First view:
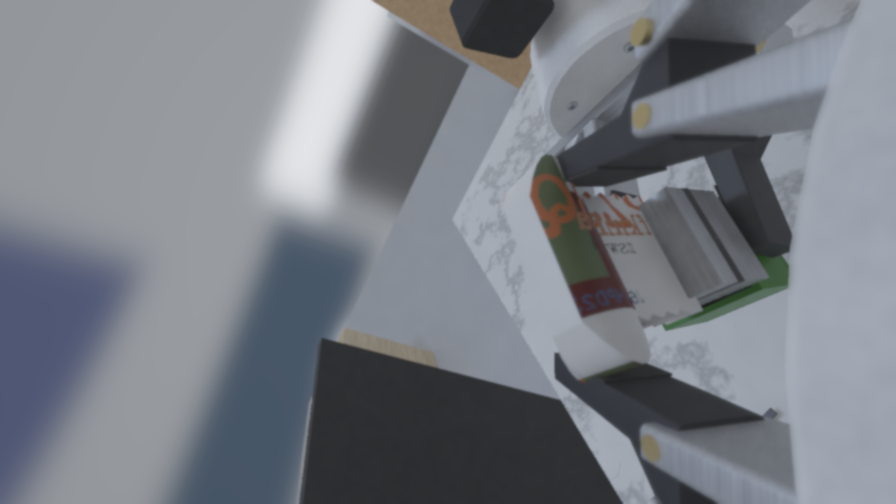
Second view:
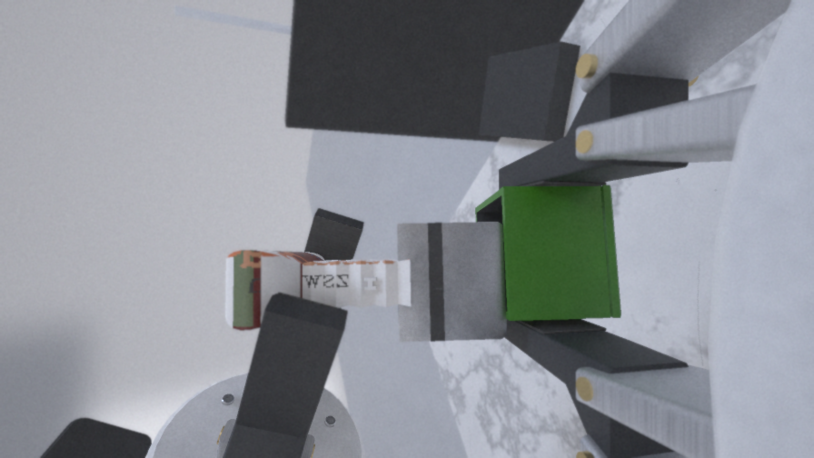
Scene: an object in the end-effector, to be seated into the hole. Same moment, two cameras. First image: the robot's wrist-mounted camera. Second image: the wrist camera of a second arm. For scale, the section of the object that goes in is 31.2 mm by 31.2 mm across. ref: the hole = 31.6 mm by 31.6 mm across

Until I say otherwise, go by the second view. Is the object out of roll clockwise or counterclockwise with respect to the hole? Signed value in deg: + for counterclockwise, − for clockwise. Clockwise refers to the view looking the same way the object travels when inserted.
-2.0

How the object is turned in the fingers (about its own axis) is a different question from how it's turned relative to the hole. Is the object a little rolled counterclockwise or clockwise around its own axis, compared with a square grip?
counterclockwise

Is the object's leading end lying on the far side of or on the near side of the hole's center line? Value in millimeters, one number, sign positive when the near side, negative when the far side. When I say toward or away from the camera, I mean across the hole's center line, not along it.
0.5

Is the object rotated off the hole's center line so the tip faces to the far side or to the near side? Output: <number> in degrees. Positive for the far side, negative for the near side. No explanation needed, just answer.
0.1
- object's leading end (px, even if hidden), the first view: (697, 255)
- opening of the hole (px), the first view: (681, 266)
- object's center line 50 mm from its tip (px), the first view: (600, 261)
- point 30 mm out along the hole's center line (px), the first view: (628, 270)
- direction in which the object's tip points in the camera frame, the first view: [0.86, -0.03, 0.51]
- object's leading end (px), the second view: (490, 276)
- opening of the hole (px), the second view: (489, 254)
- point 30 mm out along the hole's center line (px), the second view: (393, 256)
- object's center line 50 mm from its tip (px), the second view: (328, 280)
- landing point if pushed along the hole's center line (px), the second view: (491, 276)
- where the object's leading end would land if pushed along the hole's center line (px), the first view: (697, 255)

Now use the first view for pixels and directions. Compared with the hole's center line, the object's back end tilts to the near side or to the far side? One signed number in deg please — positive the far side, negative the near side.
0.0
